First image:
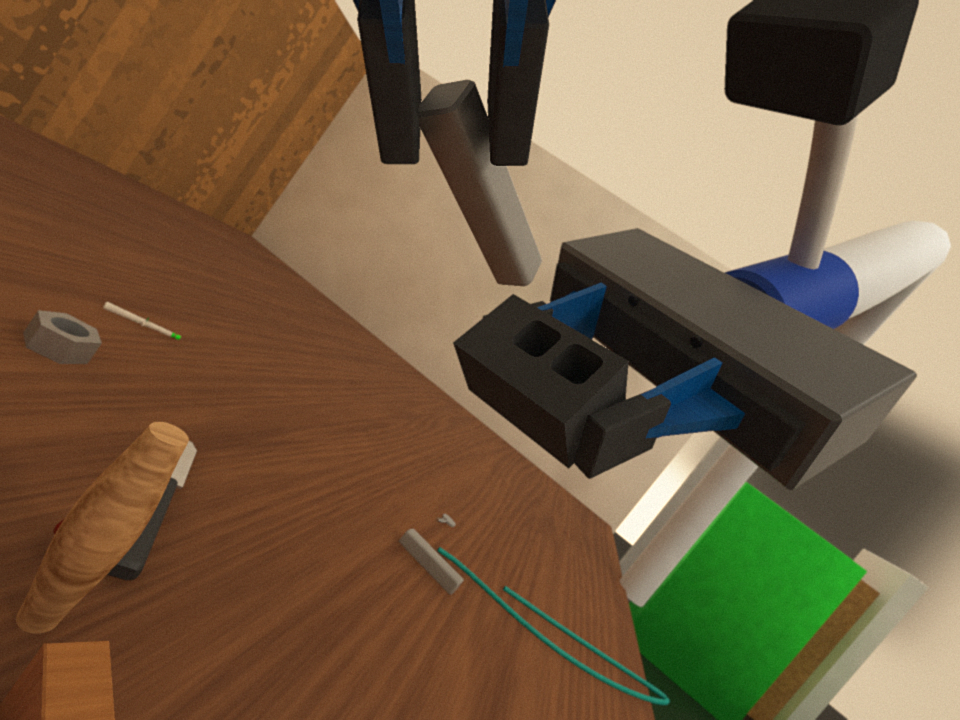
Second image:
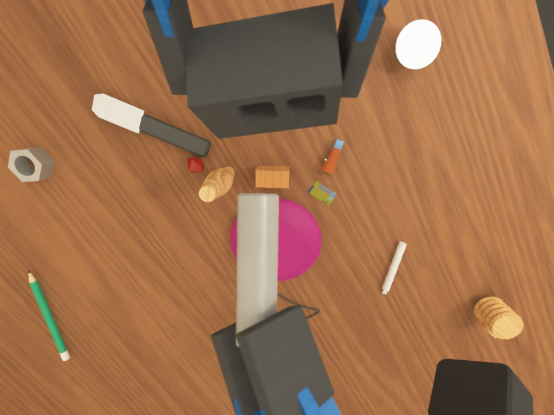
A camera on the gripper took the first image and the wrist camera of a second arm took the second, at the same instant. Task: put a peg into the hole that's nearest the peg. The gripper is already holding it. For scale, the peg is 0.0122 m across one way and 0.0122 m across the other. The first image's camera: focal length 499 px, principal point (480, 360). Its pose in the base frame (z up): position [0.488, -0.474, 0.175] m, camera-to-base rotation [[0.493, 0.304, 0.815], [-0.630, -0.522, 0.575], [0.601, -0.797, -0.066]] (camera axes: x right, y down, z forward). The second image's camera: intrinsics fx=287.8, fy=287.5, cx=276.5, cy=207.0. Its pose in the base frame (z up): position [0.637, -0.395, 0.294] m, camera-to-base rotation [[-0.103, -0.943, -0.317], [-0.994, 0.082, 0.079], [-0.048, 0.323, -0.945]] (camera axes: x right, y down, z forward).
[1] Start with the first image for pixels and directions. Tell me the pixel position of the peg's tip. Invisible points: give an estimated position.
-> (519, 272)
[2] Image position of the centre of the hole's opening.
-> (536, 338)
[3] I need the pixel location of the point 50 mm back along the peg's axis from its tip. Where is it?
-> (453, 120)
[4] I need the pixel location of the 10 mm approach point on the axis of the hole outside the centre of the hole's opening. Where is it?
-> (533, 318)
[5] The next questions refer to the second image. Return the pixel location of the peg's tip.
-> (258, 193)
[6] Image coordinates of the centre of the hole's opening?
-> (257, 112)
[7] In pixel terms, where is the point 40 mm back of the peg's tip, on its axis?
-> (257, 301)
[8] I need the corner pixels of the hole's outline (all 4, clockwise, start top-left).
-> (234, 106), (273, 100), (278, 118), (244, 122)
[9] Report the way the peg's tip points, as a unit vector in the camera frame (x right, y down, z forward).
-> [0.02, -1.00, -0.04]
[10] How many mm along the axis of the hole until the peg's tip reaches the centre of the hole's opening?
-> 30.2 mm
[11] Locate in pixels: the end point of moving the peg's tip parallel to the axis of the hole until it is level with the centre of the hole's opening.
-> (253, 114)
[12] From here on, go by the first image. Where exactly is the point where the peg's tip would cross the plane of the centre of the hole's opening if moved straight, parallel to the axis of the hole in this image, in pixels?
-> (529, 337)
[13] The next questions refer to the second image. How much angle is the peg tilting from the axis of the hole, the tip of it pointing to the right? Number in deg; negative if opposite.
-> 4
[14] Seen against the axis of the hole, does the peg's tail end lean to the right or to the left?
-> left
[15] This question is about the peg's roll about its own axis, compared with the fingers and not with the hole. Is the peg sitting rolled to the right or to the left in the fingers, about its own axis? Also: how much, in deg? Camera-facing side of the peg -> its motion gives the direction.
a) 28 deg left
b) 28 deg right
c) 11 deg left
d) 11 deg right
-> b
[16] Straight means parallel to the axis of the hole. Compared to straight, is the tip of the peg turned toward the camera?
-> Yes
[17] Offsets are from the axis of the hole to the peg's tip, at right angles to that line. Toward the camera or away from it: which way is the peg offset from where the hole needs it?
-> Away
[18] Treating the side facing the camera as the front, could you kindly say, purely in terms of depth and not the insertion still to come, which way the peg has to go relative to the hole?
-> Toward the front
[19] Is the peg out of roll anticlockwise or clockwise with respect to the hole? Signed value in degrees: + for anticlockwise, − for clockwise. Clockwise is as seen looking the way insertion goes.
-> 20
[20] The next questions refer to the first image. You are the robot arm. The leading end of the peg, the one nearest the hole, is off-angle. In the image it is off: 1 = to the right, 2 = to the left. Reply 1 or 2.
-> 1
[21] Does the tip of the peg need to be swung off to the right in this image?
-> No.
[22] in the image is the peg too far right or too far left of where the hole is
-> too far left
